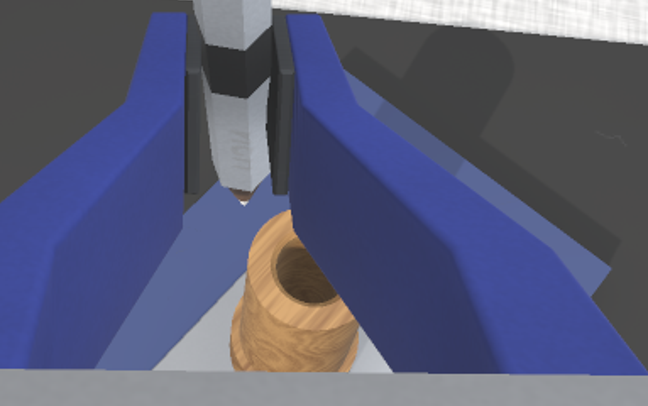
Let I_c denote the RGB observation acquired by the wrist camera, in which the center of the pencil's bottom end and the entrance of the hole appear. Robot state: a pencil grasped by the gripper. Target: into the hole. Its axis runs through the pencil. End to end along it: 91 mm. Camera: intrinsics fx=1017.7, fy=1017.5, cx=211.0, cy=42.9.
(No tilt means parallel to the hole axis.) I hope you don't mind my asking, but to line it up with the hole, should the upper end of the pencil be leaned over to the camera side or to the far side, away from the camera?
Far side
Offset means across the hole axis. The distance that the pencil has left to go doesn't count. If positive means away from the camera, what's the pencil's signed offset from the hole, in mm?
+2.7 mm
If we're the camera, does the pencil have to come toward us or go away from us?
toward us
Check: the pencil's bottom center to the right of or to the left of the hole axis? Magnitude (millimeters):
Left, 15.6 mm
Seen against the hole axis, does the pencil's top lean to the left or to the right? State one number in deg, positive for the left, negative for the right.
3
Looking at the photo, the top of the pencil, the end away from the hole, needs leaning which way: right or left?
right
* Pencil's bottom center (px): (244, 202)
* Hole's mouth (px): (312, 266)
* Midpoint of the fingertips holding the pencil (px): (234, 72)
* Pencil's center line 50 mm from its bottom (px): (236, 74)
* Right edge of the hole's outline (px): (348, 273)
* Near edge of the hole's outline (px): (307, 300)
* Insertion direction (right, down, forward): [-0.02, 0.55, 0.83]
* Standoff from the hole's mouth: 18.1 mm
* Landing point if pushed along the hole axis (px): (240, 239)
